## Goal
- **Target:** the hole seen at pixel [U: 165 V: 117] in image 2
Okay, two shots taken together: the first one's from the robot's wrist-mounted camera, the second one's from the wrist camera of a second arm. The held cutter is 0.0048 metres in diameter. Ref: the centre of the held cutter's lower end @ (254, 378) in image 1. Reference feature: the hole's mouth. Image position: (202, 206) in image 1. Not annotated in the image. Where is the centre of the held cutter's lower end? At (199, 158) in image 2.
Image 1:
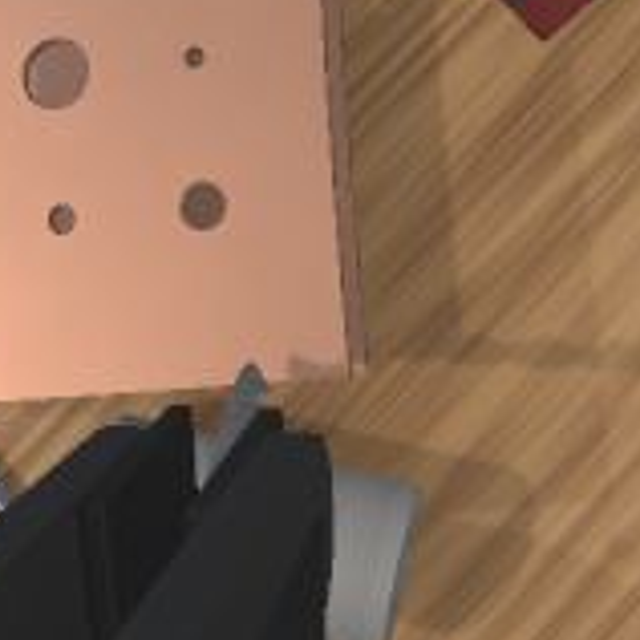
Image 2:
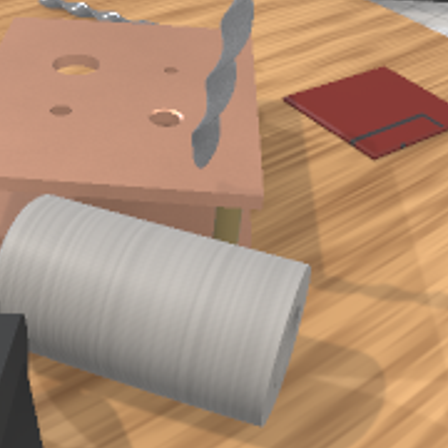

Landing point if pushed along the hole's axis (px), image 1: (264, 377)
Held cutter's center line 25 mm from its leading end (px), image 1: (242, 425)
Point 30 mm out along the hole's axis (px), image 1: (141, 184)
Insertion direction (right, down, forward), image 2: [-0.02, 0.83, 0.55]
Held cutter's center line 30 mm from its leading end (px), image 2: (237, 19)
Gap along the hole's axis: 6.3 mm

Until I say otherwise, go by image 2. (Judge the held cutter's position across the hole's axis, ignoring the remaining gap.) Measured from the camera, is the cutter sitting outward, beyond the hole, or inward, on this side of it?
Inward

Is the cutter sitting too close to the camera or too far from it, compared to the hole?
Too close

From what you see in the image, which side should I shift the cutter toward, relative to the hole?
The left

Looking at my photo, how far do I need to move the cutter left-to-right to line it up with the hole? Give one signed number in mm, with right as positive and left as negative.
-6.8 mm

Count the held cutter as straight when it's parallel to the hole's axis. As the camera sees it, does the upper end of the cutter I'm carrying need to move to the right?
No
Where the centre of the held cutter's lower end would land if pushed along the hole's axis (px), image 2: (196, 188)
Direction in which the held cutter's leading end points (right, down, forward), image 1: [-0.17, -0.10, 0.98]

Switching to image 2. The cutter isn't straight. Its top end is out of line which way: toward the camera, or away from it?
toward

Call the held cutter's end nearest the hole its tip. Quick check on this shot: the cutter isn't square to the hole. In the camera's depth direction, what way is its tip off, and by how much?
Away from the camera, 12°
